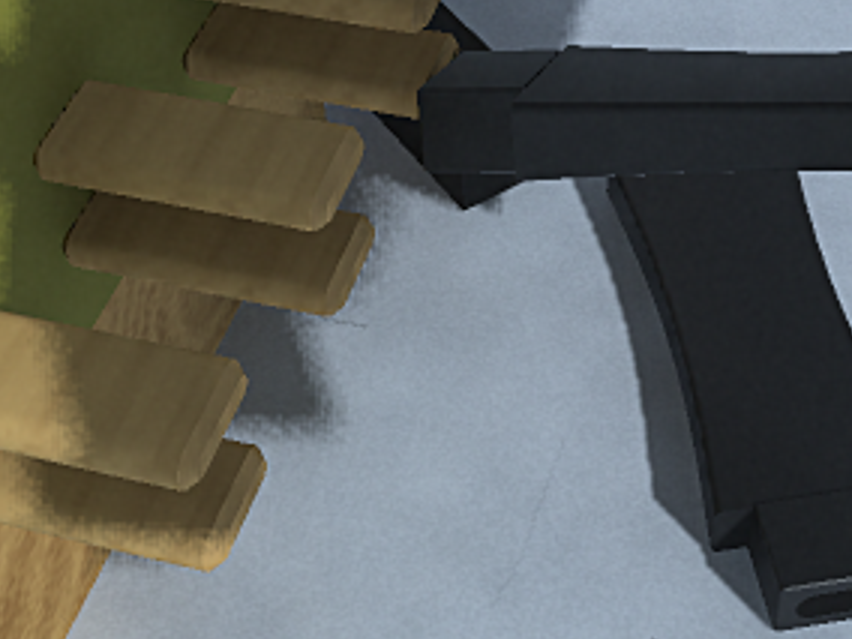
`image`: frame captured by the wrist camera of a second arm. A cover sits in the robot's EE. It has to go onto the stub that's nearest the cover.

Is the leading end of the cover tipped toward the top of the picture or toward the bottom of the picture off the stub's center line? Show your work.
Leading end at (444, 109)
50 mm back along its center line: (823, 108)
If it were straight, that would be at (818, 174)
The difference has a component of 66.0 px toward the top of the picture
At about 7.93 px/mm, that's 66.0 / 7.93 = 8.3 mm
Its tail end leans asin(8.3 / 50) = 10° that way, so its leading end points toward the bottom of the picture
Answer: down
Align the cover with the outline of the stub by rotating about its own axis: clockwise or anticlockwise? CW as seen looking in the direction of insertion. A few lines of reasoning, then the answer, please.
Across its leading end, its midline runs from (440, 68) to (448, 150)
Matched to the stub, that would run from (435, 77) to (452, 141)
So it's rolled about 25° clockwise
Answer: anticlockwise
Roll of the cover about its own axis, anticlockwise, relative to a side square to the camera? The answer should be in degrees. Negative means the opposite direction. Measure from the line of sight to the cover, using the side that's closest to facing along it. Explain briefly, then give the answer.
Across its leading end, its midline runs from (440, 68) to (448, 150)
Square to the camera, that would run from (443, 67) to (444, 152)
So it's rolled about 16° anticlockwise
Answer: 16
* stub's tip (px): (446, 77)
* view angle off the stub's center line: 75°
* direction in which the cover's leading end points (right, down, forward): [-0.97, -0.02, 0.25]
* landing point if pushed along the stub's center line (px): (436, 108)
